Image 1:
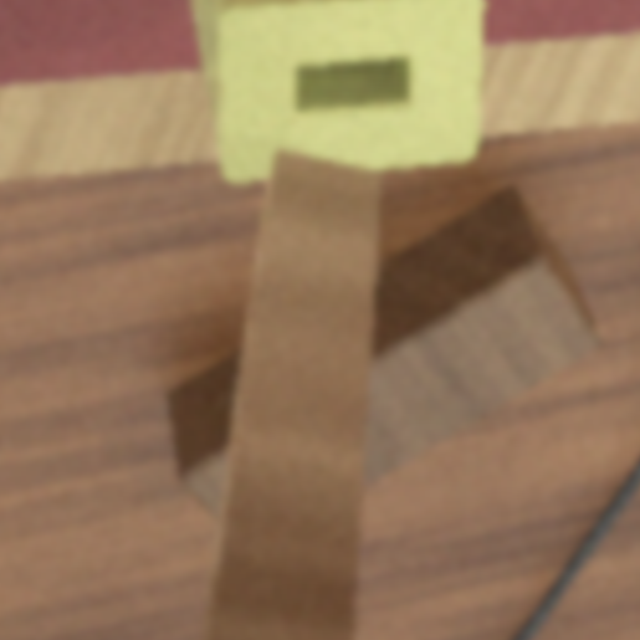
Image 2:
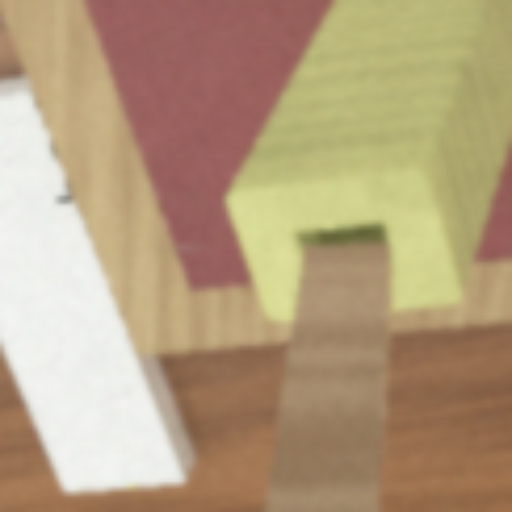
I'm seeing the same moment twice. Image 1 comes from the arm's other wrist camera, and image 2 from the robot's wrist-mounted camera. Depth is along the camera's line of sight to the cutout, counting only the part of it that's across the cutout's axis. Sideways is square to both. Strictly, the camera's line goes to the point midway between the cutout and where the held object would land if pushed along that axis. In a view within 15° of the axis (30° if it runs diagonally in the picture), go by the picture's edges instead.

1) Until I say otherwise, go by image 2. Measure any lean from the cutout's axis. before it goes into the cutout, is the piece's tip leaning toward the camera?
no

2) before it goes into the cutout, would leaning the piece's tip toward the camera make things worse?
no

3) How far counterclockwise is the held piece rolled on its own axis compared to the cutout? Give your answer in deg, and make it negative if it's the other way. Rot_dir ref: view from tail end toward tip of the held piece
-13

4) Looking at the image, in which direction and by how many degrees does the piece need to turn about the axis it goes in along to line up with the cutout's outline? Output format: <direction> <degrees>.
counterclockwise 13

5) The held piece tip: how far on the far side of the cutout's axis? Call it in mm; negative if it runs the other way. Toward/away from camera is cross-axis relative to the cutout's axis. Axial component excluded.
-4.0

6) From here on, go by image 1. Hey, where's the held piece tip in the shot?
[324, 176]

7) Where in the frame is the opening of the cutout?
[352, 86]

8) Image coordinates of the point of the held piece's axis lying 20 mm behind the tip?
[304, 371]

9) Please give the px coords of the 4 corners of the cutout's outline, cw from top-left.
[294, 68], [410, 58], [409, 105], [294, 115]

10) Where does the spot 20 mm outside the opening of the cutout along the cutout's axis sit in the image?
[403, 257]

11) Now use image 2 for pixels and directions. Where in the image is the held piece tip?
[348, 259]

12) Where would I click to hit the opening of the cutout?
[344, 247]

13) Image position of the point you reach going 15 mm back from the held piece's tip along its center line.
[337, 372]

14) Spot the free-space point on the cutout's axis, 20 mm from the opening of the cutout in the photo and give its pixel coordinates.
[278, 402]

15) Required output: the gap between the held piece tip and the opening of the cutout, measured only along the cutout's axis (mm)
6.2

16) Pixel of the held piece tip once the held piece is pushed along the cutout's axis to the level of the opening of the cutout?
[366, 216]

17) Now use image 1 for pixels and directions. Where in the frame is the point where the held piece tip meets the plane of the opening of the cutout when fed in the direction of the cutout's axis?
[311, 126]

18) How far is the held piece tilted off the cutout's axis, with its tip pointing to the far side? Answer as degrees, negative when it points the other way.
2

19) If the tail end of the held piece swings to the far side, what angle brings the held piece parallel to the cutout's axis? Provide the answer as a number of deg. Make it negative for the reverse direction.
2
